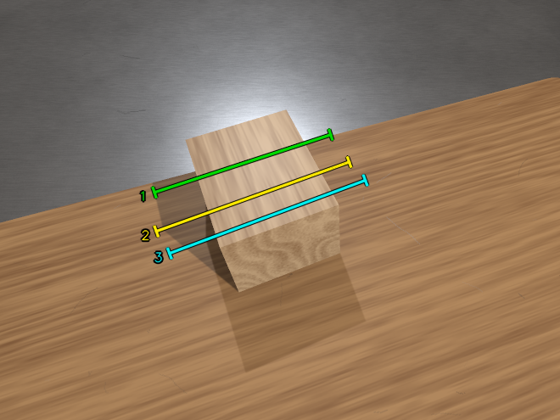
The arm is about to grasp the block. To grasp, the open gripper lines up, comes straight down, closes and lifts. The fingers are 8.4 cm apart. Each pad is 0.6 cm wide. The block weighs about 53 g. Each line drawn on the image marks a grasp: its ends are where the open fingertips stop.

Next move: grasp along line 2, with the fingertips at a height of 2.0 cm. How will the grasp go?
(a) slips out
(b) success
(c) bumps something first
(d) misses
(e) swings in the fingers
b
